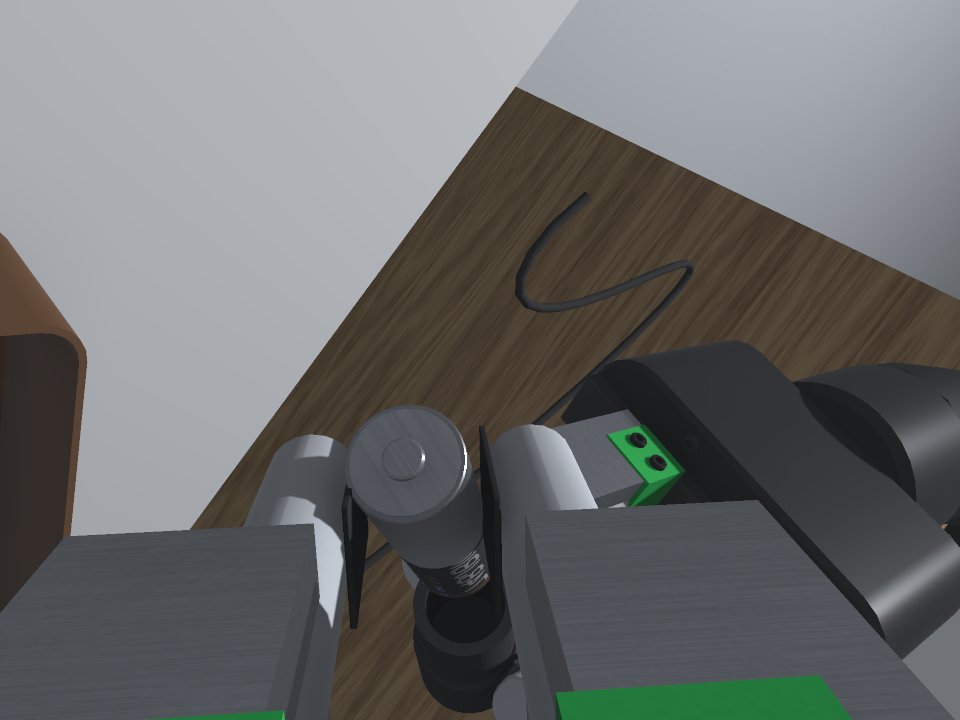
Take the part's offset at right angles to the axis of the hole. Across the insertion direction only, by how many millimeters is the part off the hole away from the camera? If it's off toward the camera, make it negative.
+1.4 mm
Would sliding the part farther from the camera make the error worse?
Yes
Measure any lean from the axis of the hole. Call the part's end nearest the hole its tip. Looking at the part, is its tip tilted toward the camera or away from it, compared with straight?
away
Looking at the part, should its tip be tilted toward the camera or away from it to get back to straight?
toward
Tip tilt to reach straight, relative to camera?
9° toward the camera.
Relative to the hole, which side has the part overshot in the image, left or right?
Left
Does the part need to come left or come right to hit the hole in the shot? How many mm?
Right, 0.9 mm
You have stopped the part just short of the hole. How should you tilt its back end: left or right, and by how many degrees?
Right, 5°
